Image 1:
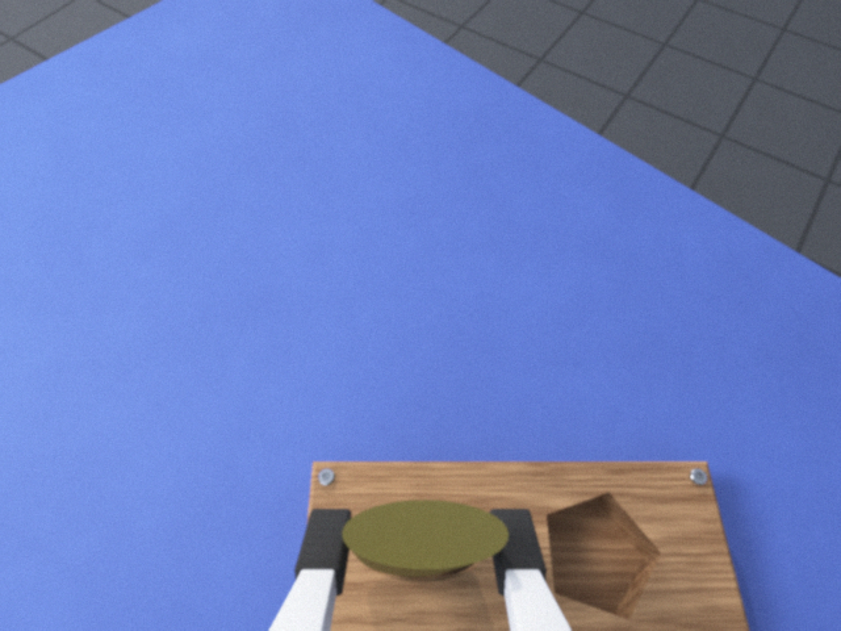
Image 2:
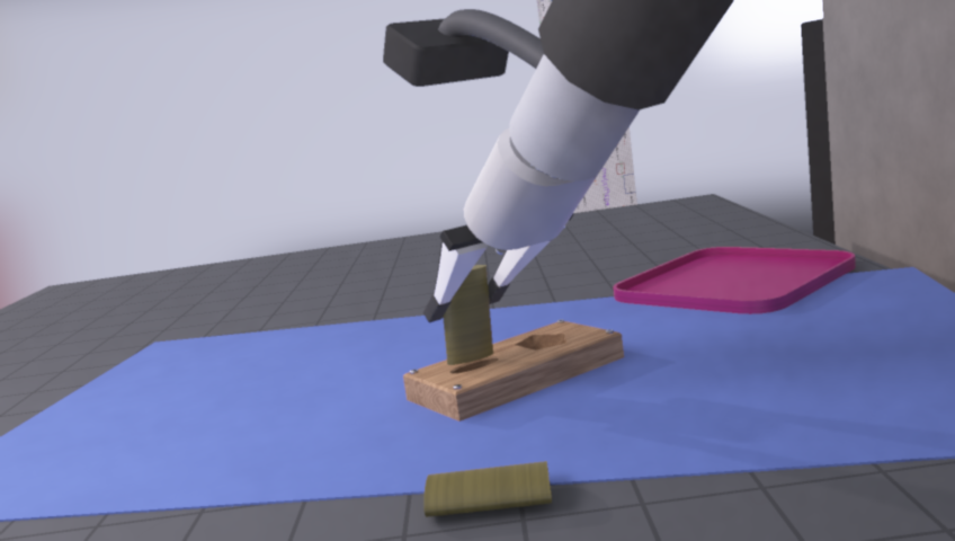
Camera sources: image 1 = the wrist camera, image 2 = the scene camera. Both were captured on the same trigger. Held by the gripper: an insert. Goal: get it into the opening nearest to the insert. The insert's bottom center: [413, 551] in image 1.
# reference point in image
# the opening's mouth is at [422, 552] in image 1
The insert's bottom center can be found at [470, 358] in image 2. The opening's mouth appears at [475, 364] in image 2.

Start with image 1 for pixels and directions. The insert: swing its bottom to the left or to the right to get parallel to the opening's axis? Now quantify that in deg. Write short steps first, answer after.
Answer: Bottom at [413, 551]
50 mm back along its center line: [423, 536]
If it were straight, that would be at [410, 535]
The difference has a component of 13.3 px to the right
At about 4.57 px/mm, that's 13.3 / 4.57 = 2.9 mm
Its top leans asin(2.9 / 50) = 3° that way, so its bottom points to the left
Final answer: 3 deg right
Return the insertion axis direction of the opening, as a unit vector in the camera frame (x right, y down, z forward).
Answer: [0.00, 0.47, 0.88]
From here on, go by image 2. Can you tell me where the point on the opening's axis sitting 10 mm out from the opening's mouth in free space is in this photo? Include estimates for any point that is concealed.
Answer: [473, 349]
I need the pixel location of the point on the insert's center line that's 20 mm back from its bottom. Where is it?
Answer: [468, 327]
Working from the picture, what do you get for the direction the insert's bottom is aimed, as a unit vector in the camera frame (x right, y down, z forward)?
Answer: [0.09, 0.98, 0.17]
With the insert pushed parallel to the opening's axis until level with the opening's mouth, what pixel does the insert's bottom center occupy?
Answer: [471, 366]
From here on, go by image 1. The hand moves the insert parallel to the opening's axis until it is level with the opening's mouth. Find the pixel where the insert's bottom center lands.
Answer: [413, 553]
